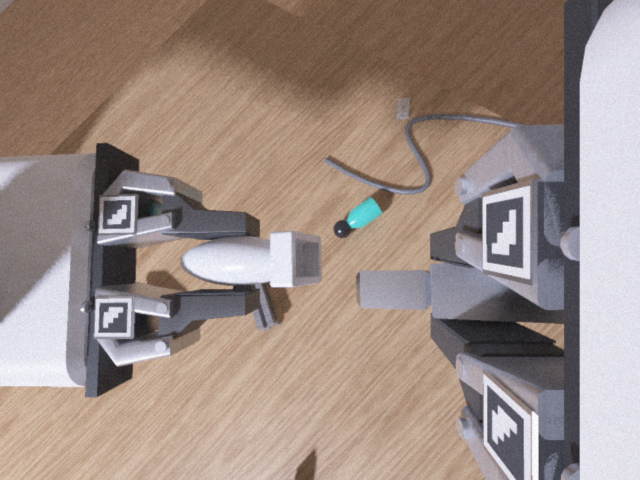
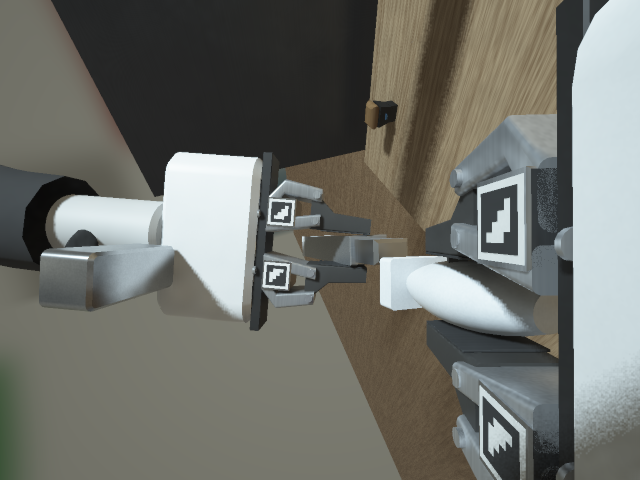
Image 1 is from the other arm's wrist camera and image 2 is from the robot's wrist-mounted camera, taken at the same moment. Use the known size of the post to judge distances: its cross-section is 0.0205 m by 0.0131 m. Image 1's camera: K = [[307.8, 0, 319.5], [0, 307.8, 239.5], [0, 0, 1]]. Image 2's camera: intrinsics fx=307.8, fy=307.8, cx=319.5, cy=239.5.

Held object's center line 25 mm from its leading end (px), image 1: [256, 260]
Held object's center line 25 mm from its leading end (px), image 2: [447, 288]
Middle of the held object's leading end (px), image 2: [407, 280]
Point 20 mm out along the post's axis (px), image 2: [416, 253]
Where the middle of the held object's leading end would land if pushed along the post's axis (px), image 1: [357, 257]

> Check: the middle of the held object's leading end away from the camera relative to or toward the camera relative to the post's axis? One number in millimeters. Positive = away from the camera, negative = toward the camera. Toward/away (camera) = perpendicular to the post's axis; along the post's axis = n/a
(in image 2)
-3.3

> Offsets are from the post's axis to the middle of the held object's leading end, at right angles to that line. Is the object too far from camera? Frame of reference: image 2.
No
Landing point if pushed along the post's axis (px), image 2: [384, 274]
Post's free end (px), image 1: [362, 287]

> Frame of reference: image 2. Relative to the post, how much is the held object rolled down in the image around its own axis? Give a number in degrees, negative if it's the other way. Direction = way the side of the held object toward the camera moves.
-1

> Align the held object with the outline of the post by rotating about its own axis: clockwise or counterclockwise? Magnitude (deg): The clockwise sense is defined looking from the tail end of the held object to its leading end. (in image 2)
1 degree counterclockwise
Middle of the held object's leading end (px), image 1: [308, 259]

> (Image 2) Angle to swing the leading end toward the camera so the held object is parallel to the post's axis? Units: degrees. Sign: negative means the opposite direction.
0
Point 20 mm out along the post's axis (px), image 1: [315, 287]
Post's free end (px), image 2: [393, 251]
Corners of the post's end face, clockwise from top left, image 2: [378, 243], [406, 242], [407, 259], [379, 261]

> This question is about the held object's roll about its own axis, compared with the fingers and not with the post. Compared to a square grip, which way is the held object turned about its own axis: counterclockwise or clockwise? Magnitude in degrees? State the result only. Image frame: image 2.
0 degrees
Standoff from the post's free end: 20.6 mm

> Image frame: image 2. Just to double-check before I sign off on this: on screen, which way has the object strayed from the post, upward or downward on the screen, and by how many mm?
Downward, 12.4 mm

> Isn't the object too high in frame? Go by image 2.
No
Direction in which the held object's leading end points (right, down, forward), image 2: [-0.31, -0.01, 0.95]

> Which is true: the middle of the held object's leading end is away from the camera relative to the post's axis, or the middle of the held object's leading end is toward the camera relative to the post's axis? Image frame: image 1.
Toward
